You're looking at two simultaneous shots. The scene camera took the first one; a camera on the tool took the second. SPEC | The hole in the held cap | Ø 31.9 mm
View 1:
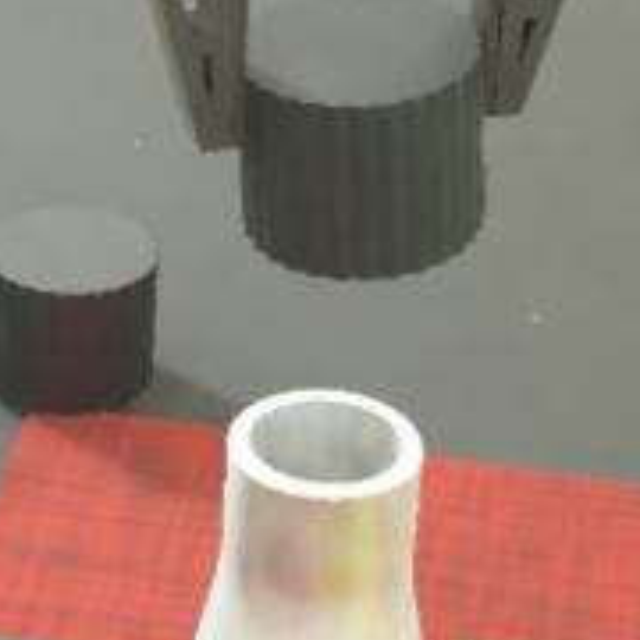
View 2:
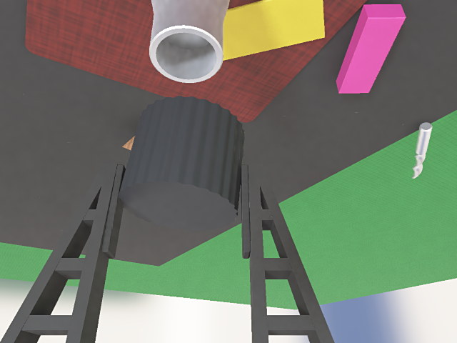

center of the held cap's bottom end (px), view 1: (363, 216)
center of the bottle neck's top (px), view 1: (326, 441)
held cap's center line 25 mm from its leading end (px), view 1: (358, 73)
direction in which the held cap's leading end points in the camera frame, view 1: [0.03, 0.86, 0.52]
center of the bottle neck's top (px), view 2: (186, 57)
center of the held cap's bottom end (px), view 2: (192, 131)
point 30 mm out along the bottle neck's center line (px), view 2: (182, 115)
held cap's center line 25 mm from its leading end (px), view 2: (181, 195)
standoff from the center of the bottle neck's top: 39 mm
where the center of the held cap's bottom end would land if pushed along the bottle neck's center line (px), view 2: (196, 53)
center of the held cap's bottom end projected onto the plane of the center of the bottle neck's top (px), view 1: (346, 430)
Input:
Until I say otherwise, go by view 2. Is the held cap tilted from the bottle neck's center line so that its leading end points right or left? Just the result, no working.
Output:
right
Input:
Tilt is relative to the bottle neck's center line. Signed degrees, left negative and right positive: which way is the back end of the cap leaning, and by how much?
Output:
-6°
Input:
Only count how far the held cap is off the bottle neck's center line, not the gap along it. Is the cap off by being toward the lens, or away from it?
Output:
Toward the lens, 3 mm.
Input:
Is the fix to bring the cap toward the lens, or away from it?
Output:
Away from the lens, 3 mm.
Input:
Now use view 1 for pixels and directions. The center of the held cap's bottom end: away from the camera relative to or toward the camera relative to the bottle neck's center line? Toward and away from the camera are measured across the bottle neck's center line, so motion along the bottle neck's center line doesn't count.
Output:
away
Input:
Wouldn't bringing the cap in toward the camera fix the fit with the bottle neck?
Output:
Yes
